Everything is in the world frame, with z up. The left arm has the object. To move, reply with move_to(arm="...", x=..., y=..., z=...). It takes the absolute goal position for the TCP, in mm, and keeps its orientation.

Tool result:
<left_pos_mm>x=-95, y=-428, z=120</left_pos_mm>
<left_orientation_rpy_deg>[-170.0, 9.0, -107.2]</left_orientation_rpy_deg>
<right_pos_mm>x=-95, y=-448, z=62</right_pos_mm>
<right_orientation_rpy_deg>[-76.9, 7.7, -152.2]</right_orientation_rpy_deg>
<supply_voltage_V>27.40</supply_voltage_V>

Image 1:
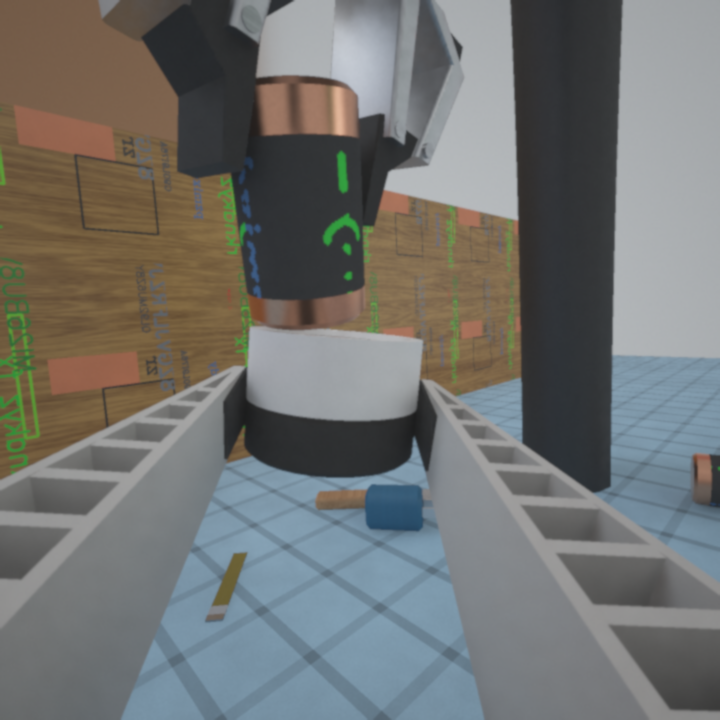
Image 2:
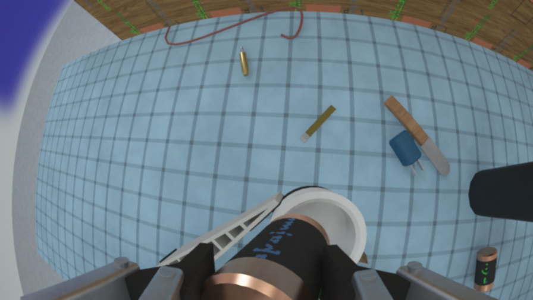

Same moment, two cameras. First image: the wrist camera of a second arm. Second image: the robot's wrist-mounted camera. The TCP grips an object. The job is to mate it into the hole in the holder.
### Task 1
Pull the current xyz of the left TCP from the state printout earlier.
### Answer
x=-95, y=-428, z=120

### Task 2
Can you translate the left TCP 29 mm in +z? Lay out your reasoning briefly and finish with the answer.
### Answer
Now at x=-95, y=-428, z=120
Move by x=0, y=0, z=29
x: -95 + 0 = -95
y: -428 + 0 = -428
z: 120 + 29 = 149
So: move_to(arm="left", x=-95, y=-428, z=149)
